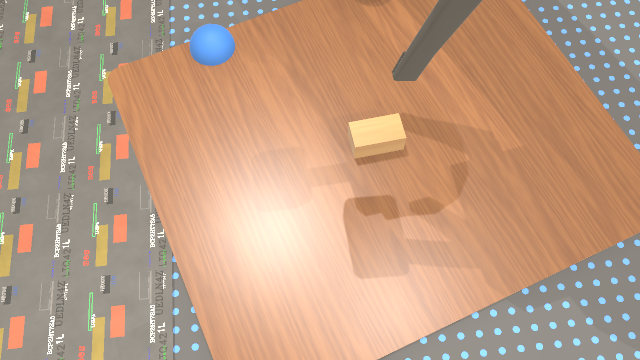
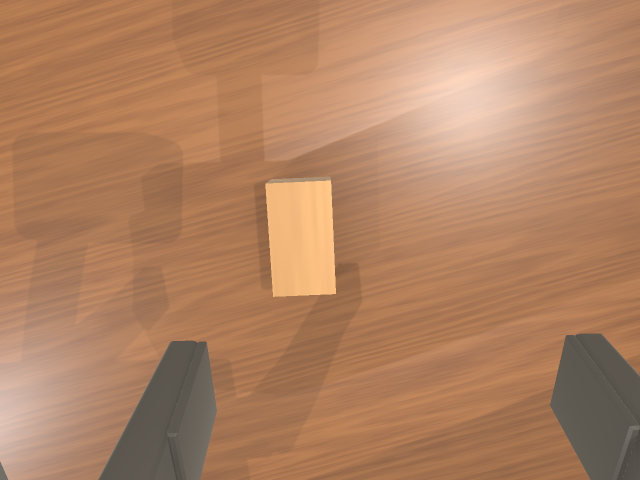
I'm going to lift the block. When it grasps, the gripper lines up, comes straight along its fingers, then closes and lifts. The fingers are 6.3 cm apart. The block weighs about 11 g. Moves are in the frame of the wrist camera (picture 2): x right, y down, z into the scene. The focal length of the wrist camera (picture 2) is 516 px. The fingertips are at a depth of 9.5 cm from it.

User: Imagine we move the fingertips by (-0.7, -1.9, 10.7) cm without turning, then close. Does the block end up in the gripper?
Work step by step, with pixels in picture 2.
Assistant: Open fingertips: (250, 256) and (412, 253)
Their height above the table: 0.6 cm
Way in: clear.
The fingers overlap it by 1.6 cm from their tips.
Width at the pads: 2.3 cm
Once gripped, the pads press on it head-on.
Weight: about 11 g
Center of mass: (302, 235)
The pads can hold that.
Answer: Yes.

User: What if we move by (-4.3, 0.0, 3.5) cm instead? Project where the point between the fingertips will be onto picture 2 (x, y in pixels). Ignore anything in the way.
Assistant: (192, 337)

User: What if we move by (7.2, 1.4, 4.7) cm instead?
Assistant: (627, 381)

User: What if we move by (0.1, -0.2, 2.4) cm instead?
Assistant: (375, 339)

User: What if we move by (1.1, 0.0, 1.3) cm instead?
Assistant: (427, 359)

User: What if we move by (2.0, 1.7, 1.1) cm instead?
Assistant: (476, 443)

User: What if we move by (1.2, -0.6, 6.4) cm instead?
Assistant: (395, 301)
